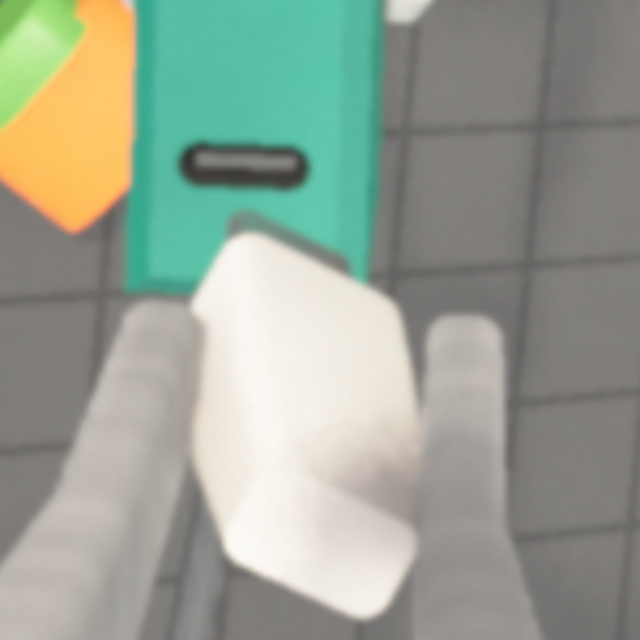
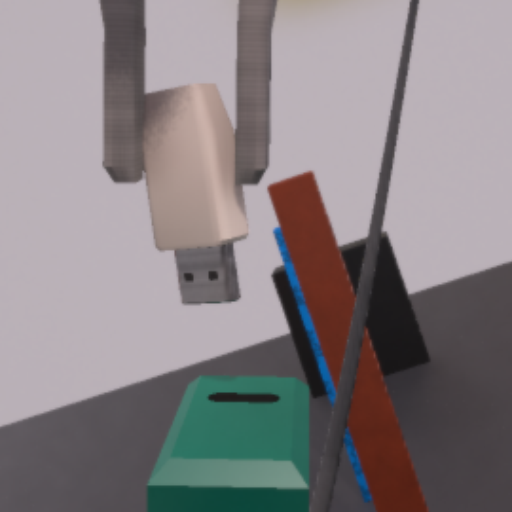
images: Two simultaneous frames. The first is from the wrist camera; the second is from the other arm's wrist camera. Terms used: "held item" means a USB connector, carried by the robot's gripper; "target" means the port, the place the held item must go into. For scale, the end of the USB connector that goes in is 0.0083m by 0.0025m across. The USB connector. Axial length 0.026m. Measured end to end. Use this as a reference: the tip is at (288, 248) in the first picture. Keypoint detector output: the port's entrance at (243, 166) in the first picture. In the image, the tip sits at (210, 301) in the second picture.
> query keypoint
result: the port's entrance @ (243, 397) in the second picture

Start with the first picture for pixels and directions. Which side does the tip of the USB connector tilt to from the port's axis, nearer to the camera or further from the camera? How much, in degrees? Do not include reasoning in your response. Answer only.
Nearer, 2°
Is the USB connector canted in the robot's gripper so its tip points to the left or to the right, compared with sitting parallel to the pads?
Left
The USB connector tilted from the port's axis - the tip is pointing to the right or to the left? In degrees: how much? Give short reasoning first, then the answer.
Tip at (288, 248)
20 mm back along its center line: (312, 457)
If it were straight, that would be at (245, 429)
The difference has a component of 72.4 px to the right
At about 20.47 px/mm, that's 72.4 / 20.47 = 3.5 mm
Its rear end leans asin(3.5 / 20) = 10° that way, so its tip points to the left
So: Left, 10°
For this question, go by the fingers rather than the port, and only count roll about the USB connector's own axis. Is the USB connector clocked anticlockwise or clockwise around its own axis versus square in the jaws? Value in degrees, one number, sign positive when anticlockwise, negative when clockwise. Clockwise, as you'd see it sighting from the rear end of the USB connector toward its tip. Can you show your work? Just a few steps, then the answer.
Across its tip, its midline runs from (228, 218) to (347, 278)
Square in the fingers, that would run from (219, 251) to (356, 245)
So it's rolled about 29° clockwise
So: -29
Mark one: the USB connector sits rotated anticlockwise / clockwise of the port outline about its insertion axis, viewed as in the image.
clockwise
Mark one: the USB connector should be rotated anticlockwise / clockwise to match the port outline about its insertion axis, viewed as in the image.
anticlockwise
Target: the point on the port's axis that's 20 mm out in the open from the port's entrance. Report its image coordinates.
(197, 310)
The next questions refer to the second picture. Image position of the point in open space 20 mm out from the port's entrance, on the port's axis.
(246, 234)
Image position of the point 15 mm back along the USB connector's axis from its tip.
(193, 179)
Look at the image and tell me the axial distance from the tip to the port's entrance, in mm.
11.7 mm
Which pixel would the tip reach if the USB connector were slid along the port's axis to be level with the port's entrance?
(209, 396)
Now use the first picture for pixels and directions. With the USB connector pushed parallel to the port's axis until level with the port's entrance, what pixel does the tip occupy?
(306, 170)
